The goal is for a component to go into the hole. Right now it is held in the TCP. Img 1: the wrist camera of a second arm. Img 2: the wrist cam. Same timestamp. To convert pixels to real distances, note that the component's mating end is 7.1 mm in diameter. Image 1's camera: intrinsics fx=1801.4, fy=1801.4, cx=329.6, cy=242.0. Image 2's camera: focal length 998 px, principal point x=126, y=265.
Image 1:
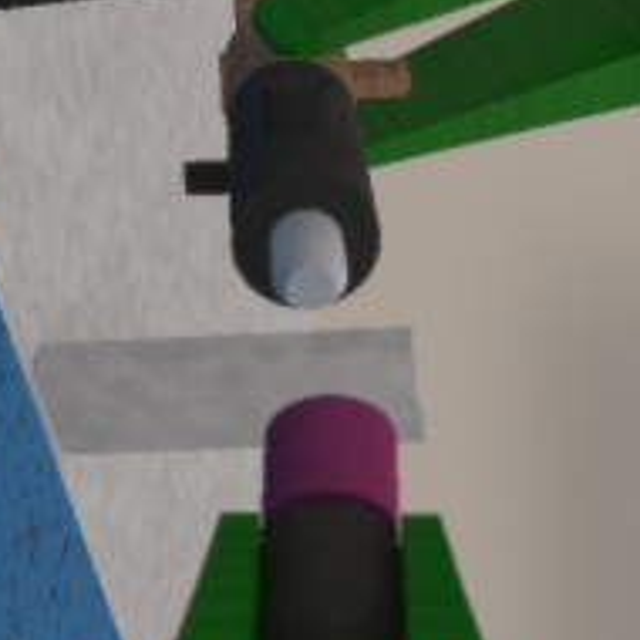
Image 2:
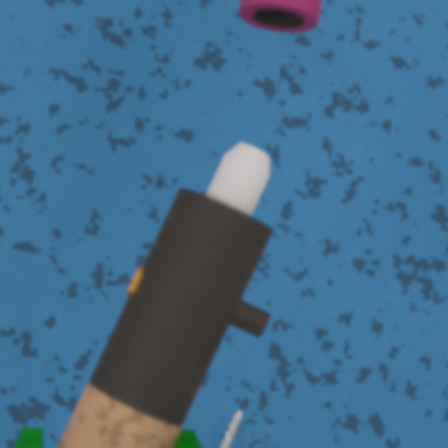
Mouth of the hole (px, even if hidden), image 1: x=330, y=440
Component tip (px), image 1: x=311, y=288
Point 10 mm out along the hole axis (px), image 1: x=331, y=355
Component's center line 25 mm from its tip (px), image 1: x=298, y=175
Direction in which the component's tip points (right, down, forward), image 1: [0.06, 0.45, -0.89]
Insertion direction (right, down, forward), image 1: [-0.01, 0.67, -0.74]
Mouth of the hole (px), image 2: x=277, y=18
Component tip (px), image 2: x=254, y=150
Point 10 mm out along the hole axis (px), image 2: x=266, y=87
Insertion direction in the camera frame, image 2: [0.17, -0.98, 0.07]
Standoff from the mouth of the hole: 18.7 mm
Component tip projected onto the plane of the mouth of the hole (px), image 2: x=275, y=23
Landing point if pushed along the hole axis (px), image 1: x=308, y=439

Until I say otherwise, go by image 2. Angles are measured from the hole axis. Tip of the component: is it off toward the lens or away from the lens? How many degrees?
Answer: Toward the lens, 2.0°

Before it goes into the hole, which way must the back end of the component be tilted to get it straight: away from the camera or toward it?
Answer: The back end must be tilted 2.0° toward the camera.

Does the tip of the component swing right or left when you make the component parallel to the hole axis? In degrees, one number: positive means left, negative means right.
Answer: 15.5

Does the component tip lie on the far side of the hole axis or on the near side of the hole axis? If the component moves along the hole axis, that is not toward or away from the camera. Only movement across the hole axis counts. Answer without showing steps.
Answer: Far side

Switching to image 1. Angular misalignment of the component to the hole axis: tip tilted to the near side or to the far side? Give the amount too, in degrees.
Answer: 15.2° to the near side

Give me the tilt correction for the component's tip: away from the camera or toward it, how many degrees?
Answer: Away from the camera, 15.2°
